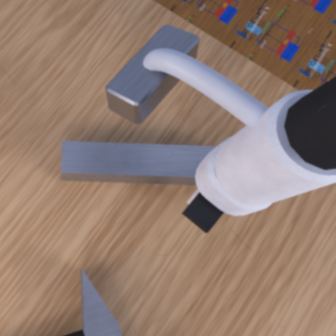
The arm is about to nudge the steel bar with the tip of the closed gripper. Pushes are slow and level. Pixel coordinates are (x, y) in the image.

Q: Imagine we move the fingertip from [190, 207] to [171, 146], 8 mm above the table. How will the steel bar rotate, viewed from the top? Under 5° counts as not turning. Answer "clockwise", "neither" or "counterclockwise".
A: counterclockwise
